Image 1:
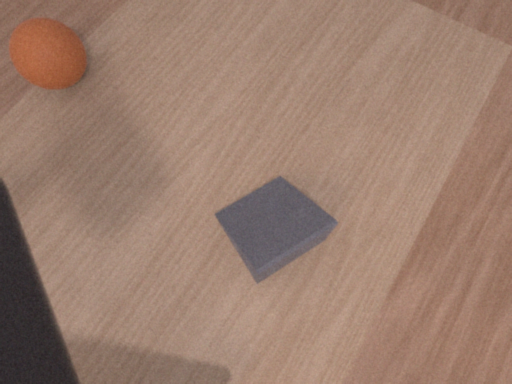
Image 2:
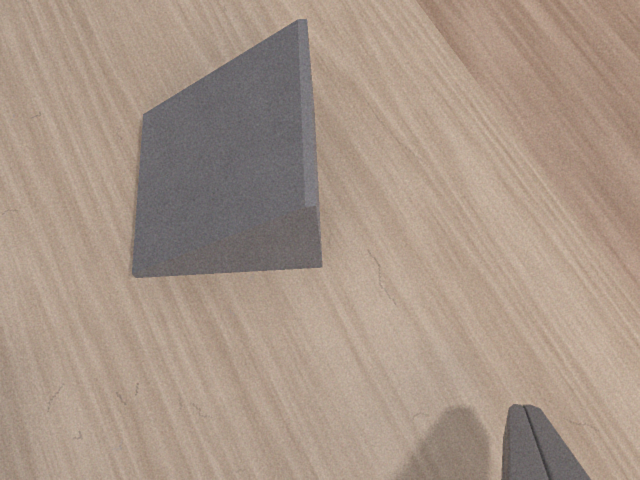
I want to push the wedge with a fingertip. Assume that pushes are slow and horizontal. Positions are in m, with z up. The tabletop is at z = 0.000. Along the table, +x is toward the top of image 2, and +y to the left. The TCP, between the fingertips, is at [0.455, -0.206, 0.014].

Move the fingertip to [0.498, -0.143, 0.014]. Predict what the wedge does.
It slides, and turns clockwise by about 20° (seen from above).

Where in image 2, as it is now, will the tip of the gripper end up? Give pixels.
[204, 217]

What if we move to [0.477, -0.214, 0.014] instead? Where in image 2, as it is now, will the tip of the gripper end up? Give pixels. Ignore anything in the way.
[546, 304]

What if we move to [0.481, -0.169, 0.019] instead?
[323, 281]

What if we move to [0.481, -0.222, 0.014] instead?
[585, 284]
